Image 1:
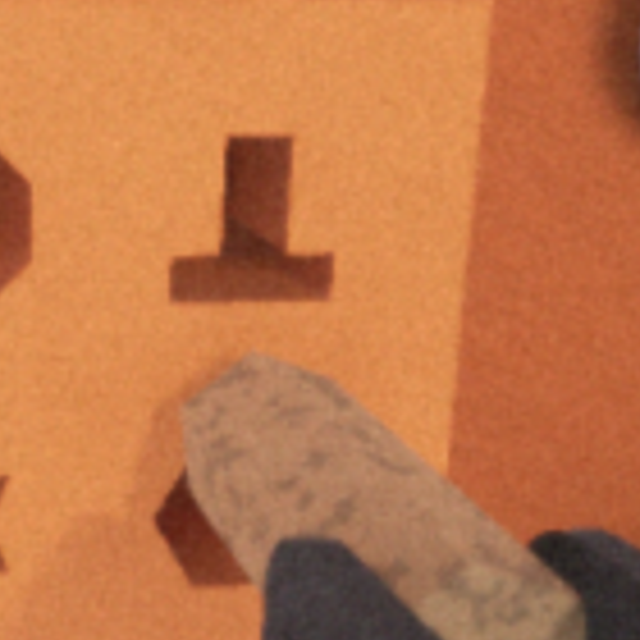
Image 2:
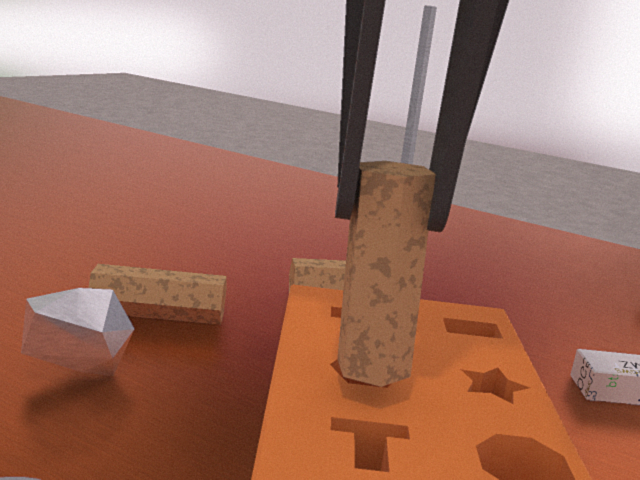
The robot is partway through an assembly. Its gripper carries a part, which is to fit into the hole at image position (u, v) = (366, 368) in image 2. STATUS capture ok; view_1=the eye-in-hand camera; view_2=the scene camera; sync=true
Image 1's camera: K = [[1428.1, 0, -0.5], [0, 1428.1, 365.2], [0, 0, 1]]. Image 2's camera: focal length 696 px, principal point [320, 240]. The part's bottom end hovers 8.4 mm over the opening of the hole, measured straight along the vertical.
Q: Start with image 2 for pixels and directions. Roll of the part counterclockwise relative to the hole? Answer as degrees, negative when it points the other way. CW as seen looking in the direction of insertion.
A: -21
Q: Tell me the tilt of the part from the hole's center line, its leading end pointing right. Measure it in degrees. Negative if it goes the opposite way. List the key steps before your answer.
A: Leading end at [373, 367]
50 mm back along its center line: [391, 197]
If it were straight, that would be at [398, 200]
The difference has a component of 7.8 px left
At about 3.79 px/mm, that's 7.8 / 3.79 = 2.1 mm
Its tail end leans asin(2.1 / 50) = 2° that way, so its leading end points right
=> 2
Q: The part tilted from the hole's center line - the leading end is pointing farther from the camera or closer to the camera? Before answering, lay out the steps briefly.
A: Leading end at [373, 367]
50 mm back along its center line: [391, 197]
If it were straight, that would be at [398, 200]
The difference has a component of 1.6 px farther from the camera
At about 0.95 px/mm, that's 1.6 / 0.95 = 1.7 mm
Its tail end leans asin(1.7 / 50) = 2° that way, so its leading end points closer to the camera
=> Closer
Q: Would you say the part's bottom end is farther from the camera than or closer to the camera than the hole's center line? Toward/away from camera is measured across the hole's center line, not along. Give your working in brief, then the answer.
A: Image 2: leading end at [373, 367], hole at [366, 368]
Image 1: leading end at [260, 434], hole at [238, 516]
Let g be the gap along the axis, d the offset away from image 2's camera, and s the offset to the right in image 2
s ≈ 1.8 mm
In image 2 it looks 0.6 mm out along the axis: 0.88 g + 0.48 d = 0.6
In image 1 it looks 8.0 mm across the axis (right is positive): -0.66 d - 0.75 s = 8.0
Solving: g = 8.4 mm, d = -14.2 mm
=> Closer
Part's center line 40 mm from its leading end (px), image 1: [391, 583]
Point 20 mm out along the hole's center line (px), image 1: [284, 580]
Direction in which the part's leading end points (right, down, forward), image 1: [-0.15, -0.31, 0.94]
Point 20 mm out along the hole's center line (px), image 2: [375, 310]
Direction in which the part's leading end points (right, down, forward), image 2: [-0.07, 0.96, 0.29]
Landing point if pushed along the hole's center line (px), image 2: [369, 393]
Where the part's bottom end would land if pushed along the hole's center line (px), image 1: [241, 413]
